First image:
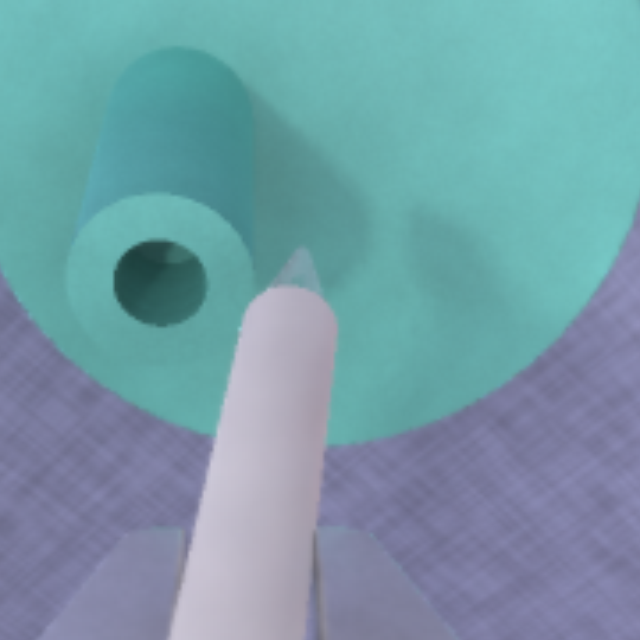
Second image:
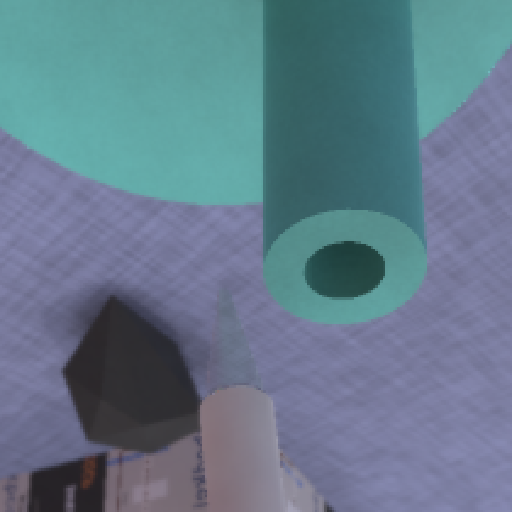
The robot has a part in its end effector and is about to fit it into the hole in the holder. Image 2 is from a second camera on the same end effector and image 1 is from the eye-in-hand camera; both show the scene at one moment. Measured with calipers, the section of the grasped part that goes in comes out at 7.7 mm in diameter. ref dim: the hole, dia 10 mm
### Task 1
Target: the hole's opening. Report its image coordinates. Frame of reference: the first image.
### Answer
(160, 284)

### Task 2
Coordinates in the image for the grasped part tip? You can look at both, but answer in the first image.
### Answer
(302, 253)

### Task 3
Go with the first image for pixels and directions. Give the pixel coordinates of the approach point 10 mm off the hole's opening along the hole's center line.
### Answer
(154, 327)

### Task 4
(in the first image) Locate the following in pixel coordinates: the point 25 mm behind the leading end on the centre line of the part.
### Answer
(282, 371)

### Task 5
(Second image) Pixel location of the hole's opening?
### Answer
(344, 271)

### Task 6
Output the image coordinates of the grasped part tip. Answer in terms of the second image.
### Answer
(223, 292)

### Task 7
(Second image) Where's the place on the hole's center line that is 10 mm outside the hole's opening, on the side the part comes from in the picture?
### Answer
(346, 341)

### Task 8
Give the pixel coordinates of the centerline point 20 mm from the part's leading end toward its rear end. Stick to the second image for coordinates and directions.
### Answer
(238, 431)

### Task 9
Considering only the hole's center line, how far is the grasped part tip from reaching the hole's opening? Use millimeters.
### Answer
0 mm

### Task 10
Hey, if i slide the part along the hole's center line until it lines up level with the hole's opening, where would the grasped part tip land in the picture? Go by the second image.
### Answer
(223, 291)

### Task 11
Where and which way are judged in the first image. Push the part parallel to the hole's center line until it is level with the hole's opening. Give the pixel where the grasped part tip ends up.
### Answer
(302, 252)

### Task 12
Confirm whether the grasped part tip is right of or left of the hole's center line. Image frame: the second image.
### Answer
Left

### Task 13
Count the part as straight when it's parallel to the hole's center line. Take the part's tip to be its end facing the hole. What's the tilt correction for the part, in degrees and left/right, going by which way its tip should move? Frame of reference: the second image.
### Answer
6° right

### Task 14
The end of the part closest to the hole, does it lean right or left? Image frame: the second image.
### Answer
It leans left.

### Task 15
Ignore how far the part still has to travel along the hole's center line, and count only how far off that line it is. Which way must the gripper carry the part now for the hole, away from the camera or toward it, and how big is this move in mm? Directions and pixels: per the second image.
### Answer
Toward the camera, 3 mm.

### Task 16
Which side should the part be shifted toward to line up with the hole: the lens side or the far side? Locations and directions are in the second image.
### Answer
the lens side

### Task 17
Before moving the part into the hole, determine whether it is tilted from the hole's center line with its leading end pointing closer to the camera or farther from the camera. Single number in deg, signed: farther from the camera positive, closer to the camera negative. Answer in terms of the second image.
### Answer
0

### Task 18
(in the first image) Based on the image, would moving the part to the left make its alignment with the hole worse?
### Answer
No

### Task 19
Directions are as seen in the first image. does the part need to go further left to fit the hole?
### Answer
yes
